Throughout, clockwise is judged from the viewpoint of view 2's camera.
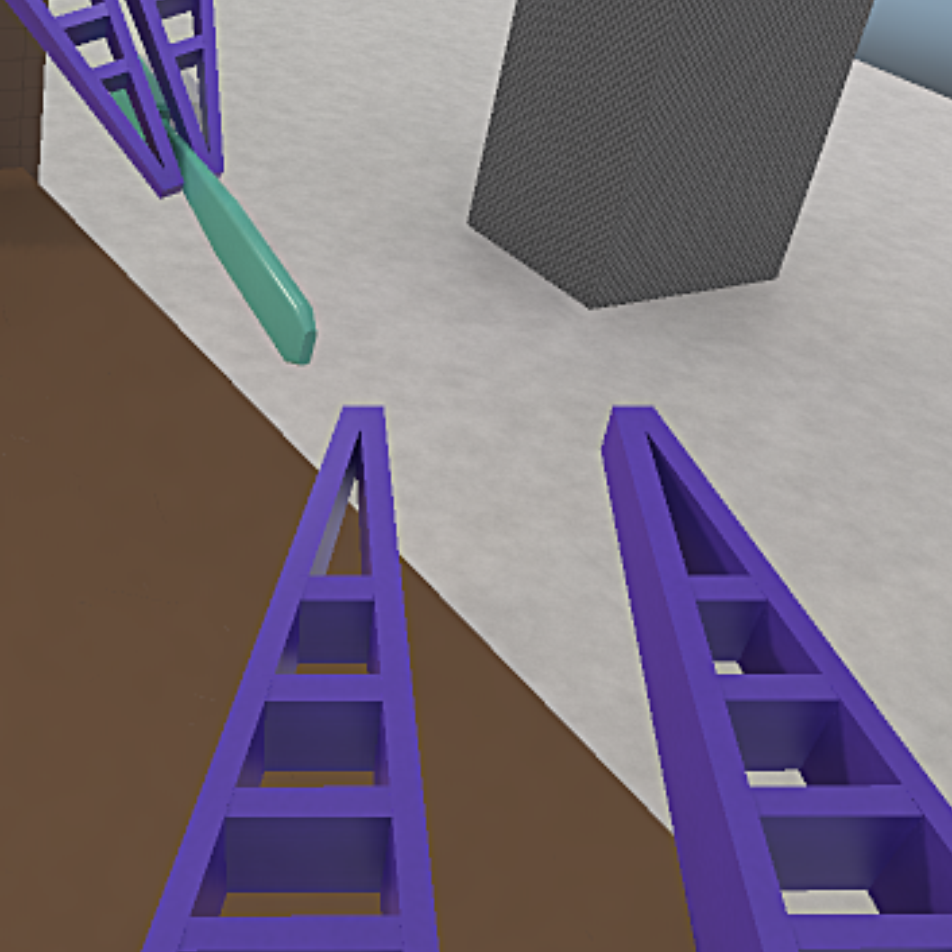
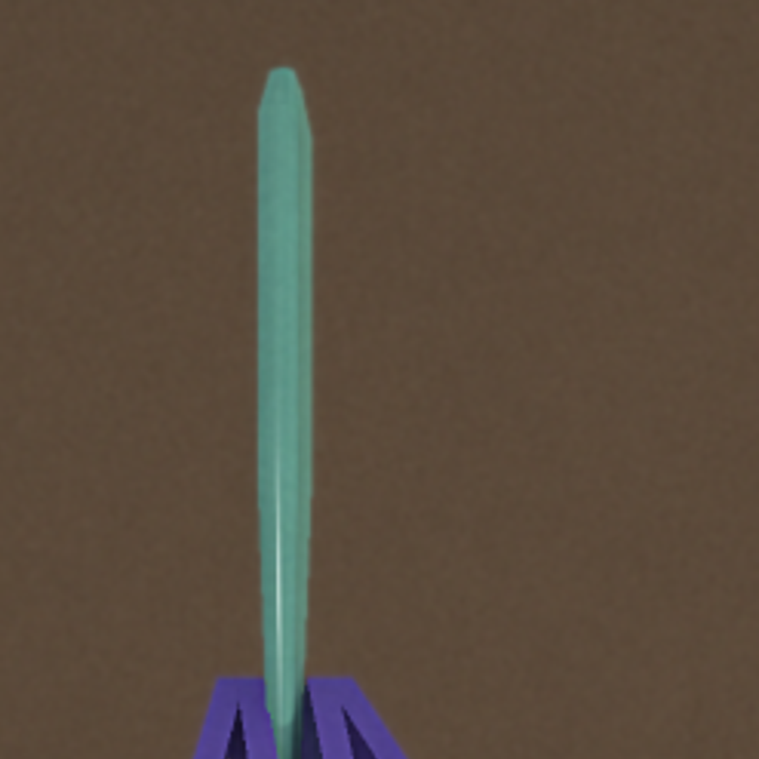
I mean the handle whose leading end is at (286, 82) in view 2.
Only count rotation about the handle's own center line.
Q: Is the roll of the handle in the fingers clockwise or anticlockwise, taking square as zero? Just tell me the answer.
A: Anticlockwise
